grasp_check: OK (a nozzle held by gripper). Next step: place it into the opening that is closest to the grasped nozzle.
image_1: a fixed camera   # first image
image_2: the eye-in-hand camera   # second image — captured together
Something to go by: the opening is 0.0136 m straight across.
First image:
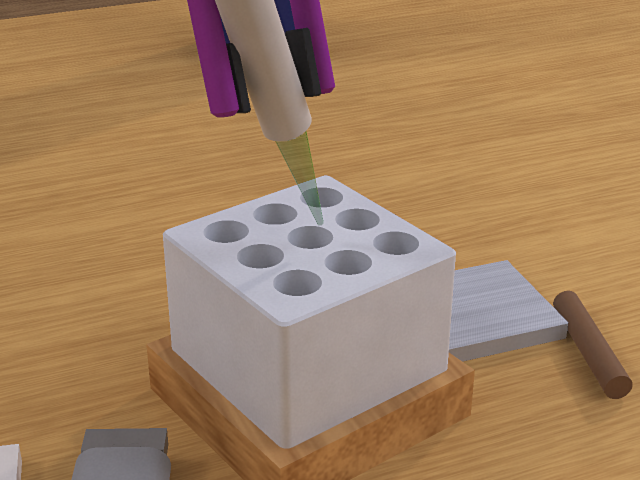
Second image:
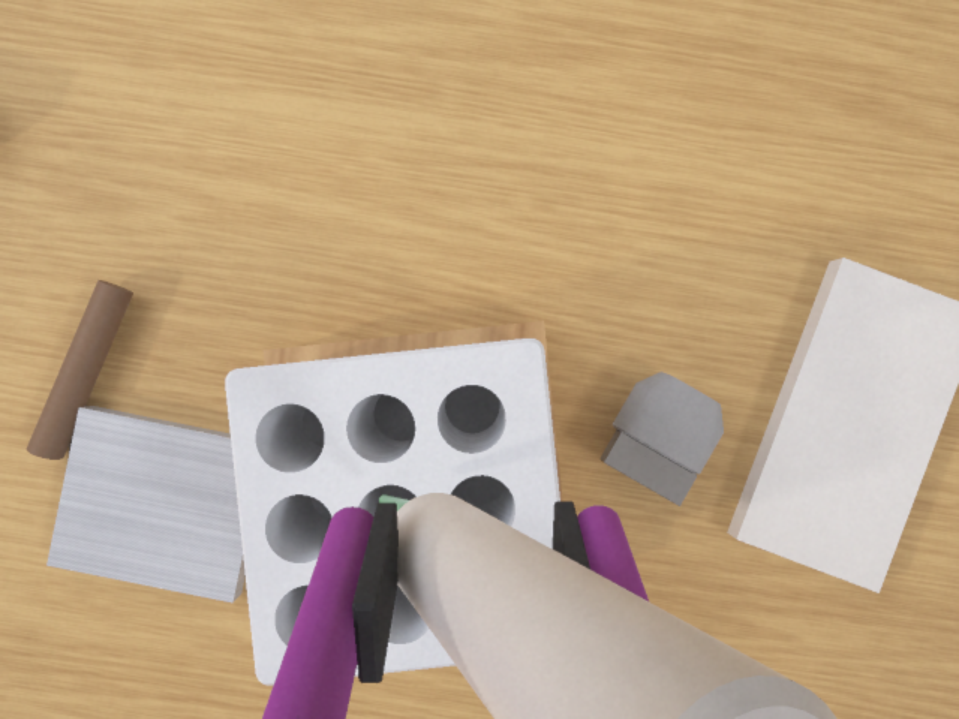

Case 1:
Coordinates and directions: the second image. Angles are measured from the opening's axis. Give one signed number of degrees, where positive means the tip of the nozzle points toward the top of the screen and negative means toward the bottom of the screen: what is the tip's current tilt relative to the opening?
-2
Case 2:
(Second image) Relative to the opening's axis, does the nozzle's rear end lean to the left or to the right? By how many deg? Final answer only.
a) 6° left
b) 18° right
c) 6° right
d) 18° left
b
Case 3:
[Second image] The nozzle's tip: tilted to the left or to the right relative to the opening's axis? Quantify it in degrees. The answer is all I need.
left, 18°
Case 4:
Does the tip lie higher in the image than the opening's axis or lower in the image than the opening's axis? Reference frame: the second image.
higher
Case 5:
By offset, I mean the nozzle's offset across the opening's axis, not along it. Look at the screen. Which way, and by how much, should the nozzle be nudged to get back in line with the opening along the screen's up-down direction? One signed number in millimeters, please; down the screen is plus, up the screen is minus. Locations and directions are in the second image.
+5 mm
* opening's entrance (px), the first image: (310, 237)
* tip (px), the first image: (320, 223)
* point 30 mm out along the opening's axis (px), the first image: (310, 145)
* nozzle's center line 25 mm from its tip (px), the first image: (297, 156)
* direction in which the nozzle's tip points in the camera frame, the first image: [0.25, 0.72, 0.65]
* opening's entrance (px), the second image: (390, 519)
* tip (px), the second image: (384, 500)
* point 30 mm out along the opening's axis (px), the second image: (364, 567)
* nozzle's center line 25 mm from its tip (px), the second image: (415, 527)
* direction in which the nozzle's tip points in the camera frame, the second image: [-0.32, 0.04, 0.95]
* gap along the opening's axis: 7 mm
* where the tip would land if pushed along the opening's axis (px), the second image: (389, 492)
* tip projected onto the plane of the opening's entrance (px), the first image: (320, 244)
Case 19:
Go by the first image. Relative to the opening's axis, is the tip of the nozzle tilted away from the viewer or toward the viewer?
away
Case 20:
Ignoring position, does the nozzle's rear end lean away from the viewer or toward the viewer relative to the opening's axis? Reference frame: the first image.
toward
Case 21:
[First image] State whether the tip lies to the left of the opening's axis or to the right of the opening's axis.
right
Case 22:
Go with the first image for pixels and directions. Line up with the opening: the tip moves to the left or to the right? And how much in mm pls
left, 3 mm
